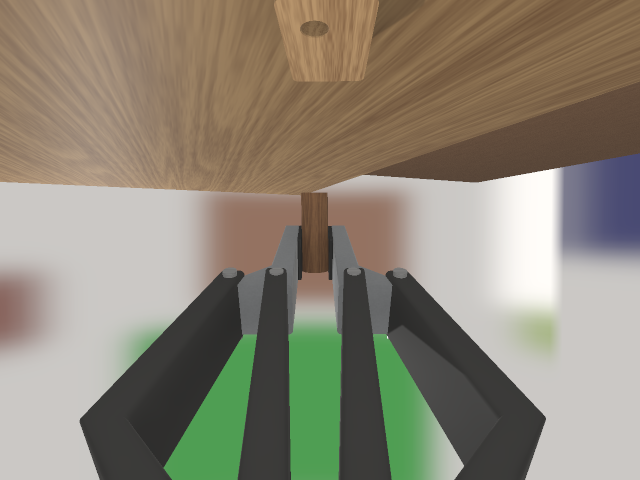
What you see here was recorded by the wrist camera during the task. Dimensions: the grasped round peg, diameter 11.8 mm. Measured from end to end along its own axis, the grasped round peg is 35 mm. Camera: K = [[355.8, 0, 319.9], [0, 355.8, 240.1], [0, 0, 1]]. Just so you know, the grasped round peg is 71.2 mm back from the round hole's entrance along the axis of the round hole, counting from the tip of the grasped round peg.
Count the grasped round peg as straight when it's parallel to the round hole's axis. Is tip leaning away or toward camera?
toward
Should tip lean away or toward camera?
away
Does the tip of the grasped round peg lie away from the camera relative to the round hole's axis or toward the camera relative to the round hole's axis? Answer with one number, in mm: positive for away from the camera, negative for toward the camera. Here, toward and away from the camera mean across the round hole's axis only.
0.1
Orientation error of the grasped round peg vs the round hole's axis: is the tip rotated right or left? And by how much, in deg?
Left, 1 degree
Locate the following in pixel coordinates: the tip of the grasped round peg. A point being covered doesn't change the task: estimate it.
(314,192)
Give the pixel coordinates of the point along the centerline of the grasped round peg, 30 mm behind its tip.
(315,259)
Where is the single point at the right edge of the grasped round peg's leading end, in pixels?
(327,192)
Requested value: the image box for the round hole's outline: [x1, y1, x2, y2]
[300, 21, 328, 37]
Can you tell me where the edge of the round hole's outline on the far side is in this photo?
(314,37)
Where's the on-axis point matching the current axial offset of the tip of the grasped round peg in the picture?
(314,192)
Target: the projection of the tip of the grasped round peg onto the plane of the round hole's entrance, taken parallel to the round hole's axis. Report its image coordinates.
(314,29)
